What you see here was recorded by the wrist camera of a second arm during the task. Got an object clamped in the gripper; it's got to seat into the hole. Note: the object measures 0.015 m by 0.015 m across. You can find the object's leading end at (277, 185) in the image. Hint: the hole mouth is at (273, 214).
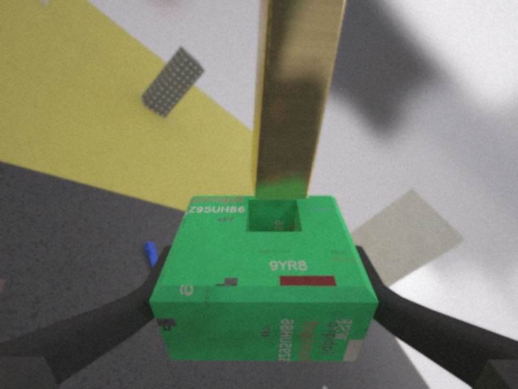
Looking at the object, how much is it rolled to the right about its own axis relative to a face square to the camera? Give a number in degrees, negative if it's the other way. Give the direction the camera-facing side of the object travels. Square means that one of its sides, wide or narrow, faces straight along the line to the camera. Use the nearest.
13

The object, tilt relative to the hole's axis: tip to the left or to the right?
Left

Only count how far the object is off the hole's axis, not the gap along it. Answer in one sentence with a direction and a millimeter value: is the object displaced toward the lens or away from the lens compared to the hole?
It is displaced 4 mm away from the lens.

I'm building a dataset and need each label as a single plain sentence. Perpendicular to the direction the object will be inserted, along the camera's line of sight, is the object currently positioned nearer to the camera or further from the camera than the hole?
It is positioned further from the camera.

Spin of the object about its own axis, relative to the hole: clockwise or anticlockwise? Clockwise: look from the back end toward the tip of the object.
Anticlockwise
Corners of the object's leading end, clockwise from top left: (250, 173), (296, 173), (309, 198), (255, 199)
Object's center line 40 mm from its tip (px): (296, 23)
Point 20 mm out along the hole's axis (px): (274, 151)
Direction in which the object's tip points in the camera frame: [-0.06, 0.85, 0.53]
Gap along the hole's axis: 7 mm
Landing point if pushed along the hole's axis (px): (276, 205)
